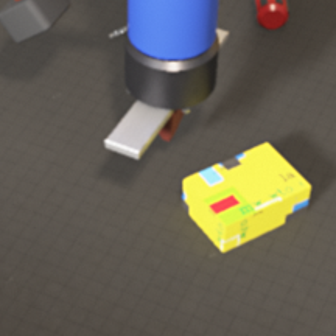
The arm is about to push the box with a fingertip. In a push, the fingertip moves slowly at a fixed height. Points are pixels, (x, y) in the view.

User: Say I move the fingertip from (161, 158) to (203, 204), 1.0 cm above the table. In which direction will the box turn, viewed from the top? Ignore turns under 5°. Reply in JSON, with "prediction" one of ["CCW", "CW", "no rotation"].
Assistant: {"prediction": "CCW"}
